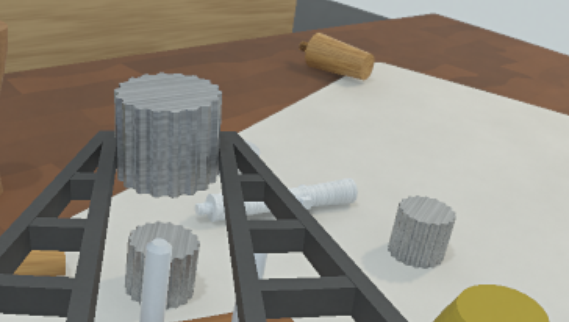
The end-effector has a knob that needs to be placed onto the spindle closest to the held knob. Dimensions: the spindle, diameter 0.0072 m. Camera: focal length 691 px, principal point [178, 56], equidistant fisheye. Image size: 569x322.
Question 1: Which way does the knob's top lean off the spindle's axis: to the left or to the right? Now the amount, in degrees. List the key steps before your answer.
Lower end at [167, 172]
20 mm back along its center line: [168, 98]
If it were straight, that would be at [174, 98]
The difference has a component of 6.7 px to the left
At about 4.17 px/mm, that's 6.7 / 4.17 = 1.6 mm
Its top leans asin(1.6 / 20) = 5° that way, so its lower end points to the right
Answer: 5° left
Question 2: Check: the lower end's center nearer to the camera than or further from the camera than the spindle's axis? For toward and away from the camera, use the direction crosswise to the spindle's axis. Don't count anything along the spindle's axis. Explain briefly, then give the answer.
Lower end at [167, 172], spindle at [159, 242]
Gap along the axis ≈ 23.4 mm
Pushed straight on, it lands at [159, 250]
Its miss has a component of 7.7 px nearer to the camera
Scale that way ≈ 2.0 px/mm
Offset = 7.7 / 2.0 = 3.8 mm
Answer: nearer
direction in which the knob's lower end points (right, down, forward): [-0.01, 0.95, 0.32]
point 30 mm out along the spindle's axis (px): [169, 142]
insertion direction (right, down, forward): [-0.09, 0.95, 0.29]
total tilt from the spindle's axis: 5°
